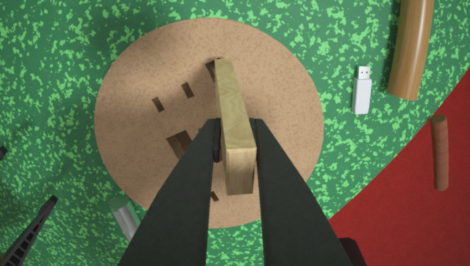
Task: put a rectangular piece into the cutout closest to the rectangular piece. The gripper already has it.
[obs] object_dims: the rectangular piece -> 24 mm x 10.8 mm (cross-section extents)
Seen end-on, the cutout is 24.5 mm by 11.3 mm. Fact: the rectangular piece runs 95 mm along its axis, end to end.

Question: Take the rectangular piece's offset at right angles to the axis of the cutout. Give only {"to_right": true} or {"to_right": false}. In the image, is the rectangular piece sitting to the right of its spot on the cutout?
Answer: {"to_right": true}

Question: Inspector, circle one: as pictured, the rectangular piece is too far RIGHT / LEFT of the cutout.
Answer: Right

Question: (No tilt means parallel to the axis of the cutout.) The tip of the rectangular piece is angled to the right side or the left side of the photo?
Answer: It is angled to the left side.

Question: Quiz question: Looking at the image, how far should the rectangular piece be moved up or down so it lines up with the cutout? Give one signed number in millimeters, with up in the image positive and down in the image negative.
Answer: -3.6 mm

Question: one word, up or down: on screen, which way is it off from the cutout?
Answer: up

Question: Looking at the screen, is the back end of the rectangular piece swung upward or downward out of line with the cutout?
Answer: downward

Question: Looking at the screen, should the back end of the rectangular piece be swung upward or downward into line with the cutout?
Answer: upward

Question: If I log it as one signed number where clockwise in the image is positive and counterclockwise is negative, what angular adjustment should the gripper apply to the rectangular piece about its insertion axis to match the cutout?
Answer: -24.1°

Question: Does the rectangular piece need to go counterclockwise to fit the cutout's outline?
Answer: Yes

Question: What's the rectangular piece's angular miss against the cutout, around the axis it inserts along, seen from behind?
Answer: 24.1 degrees clockwise
